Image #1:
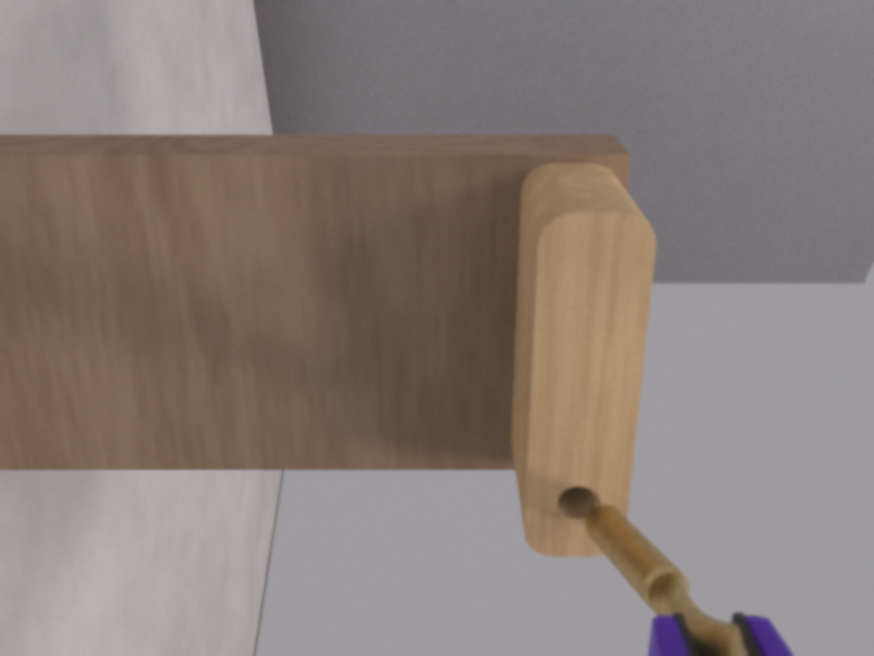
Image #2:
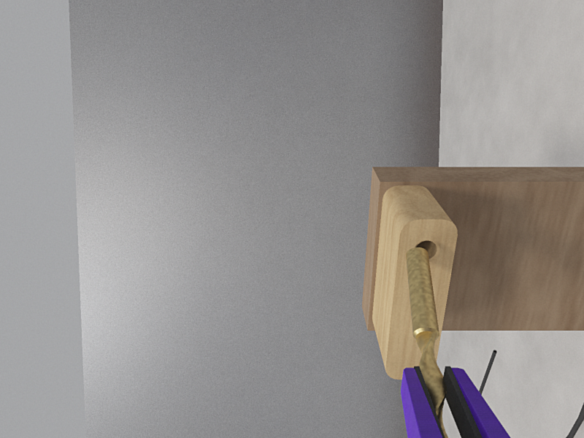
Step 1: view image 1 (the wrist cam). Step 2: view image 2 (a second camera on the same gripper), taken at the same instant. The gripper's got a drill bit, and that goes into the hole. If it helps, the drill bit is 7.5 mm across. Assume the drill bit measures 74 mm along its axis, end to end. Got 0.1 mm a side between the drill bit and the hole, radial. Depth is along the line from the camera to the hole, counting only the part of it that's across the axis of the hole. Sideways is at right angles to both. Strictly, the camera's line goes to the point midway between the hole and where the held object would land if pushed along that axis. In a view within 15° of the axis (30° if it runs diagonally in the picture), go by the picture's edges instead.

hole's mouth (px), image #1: [577, 505]
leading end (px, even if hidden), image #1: [603, 522]
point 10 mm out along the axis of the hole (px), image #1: [584, 538]
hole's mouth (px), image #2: [426, 251]
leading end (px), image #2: [416, 253]
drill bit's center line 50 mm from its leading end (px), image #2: [432, 391]
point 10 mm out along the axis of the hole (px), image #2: [434, 265]
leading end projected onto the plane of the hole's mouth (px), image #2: [414, 248]
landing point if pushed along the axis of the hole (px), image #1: [599, 510]
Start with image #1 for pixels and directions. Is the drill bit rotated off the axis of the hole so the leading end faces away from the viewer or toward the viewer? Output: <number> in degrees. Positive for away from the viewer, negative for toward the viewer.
16.1
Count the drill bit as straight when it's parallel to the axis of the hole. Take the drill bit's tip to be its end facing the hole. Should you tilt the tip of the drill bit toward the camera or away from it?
toward
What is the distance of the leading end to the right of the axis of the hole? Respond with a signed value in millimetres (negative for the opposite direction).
4.0
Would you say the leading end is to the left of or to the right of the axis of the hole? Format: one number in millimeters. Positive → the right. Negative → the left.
4.0
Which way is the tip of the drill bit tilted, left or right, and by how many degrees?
Left, 11.3 degrees
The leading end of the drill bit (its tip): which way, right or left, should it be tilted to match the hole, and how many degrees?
Right, 11.3°
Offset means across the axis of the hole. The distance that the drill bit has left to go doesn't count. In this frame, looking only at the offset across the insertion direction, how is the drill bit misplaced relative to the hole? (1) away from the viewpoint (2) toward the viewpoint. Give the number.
1
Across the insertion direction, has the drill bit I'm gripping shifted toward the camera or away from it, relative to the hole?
It has shifted away from the camera.
